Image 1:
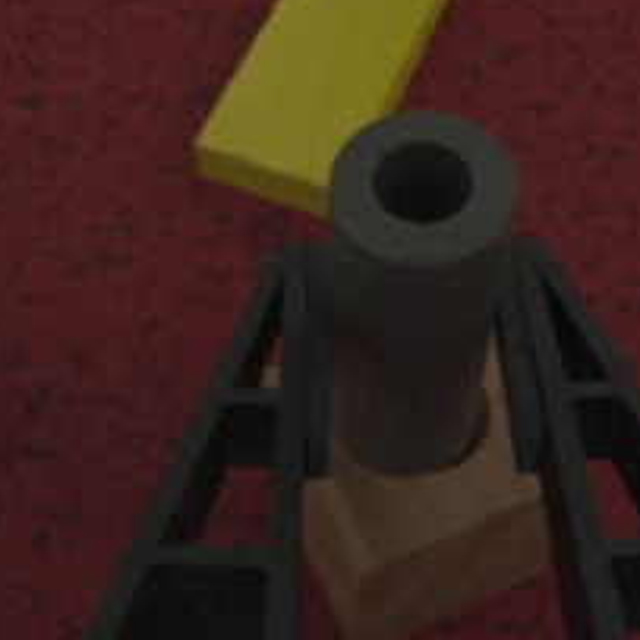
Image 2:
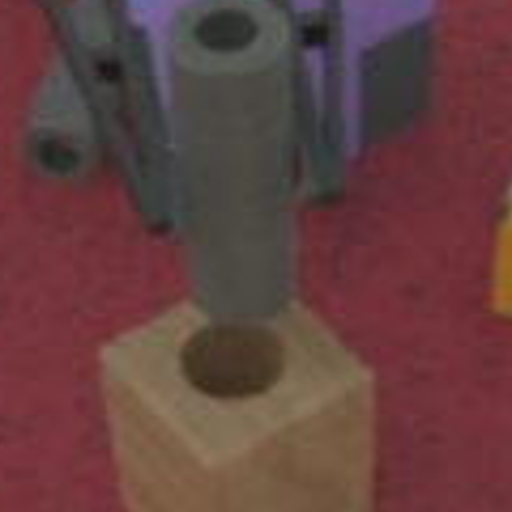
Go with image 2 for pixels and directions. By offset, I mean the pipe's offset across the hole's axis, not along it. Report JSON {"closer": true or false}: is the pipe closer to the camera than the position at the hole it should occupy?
{"closer": false}
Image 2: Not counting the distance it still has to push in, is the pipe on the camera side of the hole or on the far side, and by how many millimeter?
On the far side, 5.1 mm.
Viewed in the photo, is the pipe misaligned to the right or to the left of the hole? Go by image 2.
Right
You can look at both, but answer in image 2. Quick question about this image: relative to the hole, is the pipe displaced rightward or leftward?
It's displaced rightward.
